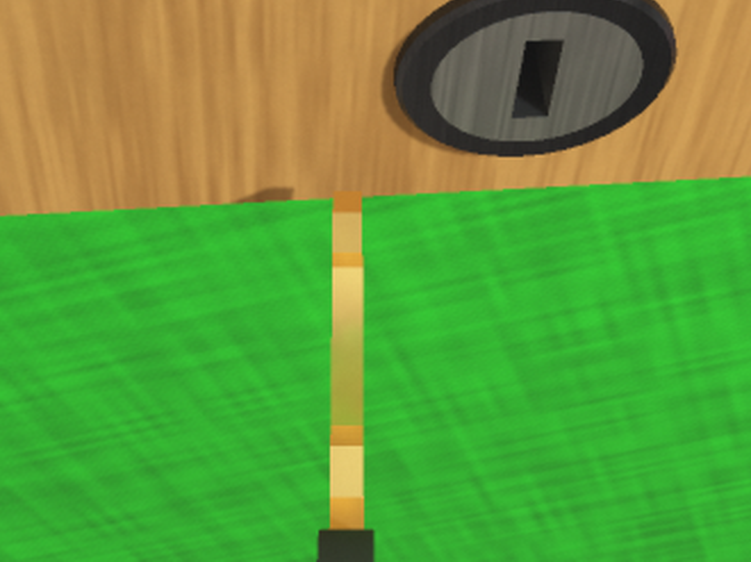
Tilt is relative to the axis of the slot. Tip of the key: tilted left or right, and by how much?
Right by 4°
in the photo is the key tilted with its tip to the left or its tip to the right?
right
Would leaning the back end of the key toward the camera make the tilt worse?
Yes
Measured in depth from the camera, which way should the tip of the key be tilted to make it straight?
Toward the camera
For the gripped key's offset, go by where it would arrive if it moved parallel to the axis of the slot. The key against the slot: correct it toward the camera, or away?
toward the camera
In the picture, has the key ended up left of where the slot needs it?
Yes
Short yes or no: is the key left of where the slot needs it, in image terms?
Yes
